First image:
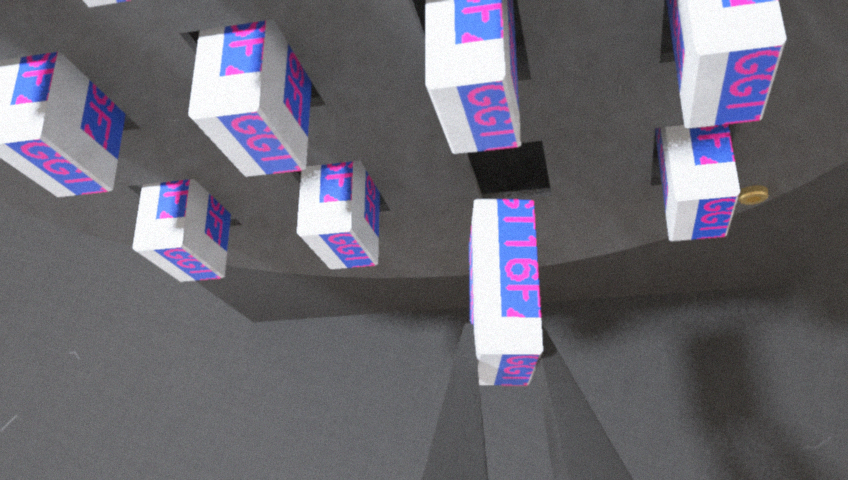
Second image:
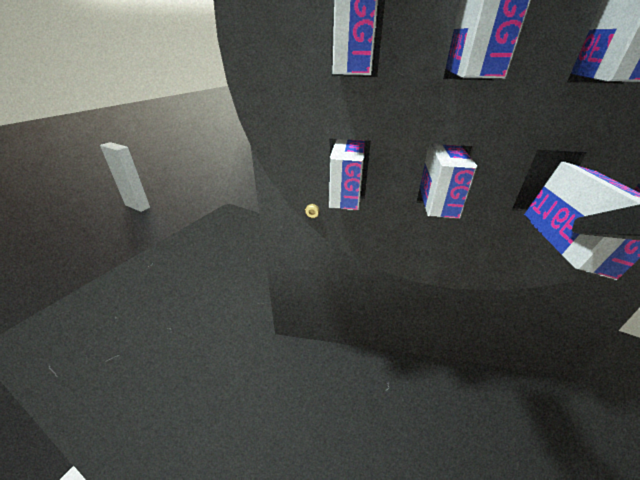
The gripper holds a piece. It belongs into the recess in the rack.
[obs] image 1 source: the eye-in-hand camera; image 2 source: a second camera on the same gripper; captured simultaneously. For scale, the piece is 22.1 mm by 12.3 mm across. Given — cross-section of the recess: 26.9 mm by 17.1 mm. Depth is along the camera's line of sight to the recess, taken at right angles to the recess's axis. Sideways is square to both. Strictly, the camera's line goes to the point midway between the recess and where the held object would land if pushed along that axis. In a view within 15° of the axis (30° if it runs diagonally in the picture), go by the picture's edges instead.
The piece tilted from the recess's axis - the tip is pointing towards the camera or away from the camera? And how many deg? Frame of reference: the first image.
3° away

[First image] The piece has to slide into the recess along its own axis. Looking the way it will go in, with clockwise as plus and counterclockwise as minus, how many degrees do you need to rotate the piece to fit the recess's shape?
-13°

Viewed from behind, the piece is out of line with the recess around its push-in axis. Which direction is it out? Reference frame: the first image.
Clockwise

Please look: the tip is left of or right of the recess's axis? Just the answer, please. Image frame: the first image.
Left

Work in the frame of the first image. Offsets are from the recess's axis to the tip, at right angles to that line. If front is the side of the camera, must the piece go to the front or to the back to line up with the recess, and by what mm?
To the back, 1.1 mm.

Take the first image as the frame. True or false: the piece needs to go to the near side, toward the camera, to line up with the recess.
False
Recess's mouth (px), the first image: (509, 173)
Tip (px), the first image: (499, 222)
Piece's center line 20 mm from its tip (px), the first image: (502, 306)
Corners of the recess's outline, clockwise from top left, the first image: (462, 149), (542, 140), (552, 195), (481, 202)
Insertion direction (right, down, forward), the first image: [0.00, -0.92, 0.39]
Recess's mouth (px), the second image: (546, 183)
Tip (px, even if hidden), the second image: (557, 194)
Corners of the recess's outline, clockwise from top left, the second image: (537, 149), (586, 152), (554, 213), (511, 210)
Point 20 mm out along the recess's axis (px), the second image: (574, 207)
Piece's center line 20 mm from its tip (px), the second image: (593, 220)
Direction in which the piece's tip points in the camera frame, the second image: [0.15, -0.50, 0.85]
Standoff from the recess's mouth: 12.7 mm
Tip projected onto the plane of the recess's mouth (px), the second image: (540, 179)
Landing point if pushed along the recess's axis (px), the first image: (497, 171)
